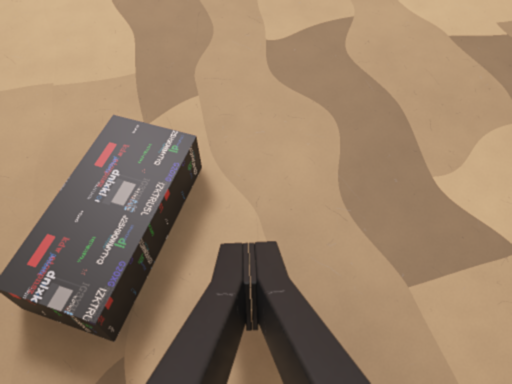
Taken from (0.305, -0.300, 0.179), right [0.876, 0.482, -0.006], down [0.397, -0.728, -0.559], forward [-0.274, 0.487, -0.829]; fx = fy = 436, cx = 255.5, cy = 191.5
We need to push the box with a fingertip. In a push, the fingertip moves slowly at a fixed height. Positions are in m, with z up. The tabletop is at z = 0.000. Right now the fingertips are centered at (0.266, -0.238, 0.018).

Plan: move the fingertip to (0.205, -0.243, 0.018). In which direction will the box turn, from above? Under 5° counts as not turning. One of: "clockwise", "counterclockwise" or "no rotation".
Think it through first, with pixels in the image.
The push goes from (249, 263) to (119, 212).
In the image, it goes mostly left.
The center of mass is at (113, 217). Projected to the push's height, it's at (109, 210).
The push's line passes through the center of mass.
Pushing left, through the center of mass, slides it with almost no turn.
Answer: no rotation

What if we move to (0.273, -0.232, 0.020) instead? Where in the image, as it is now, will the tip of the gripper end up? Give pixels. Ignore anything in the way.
(271, 258)

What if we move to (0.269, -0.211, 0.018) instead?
(284, 216)
